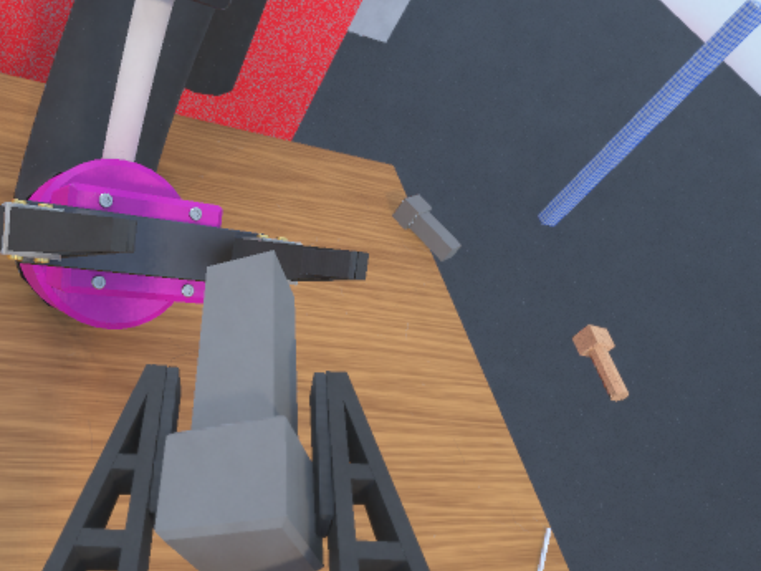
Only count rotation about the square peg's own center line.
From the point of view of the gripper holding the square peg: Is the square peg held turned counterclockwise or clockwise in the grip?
Counterclockwise
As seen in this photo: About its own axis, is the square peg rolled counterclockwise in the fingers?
Yes
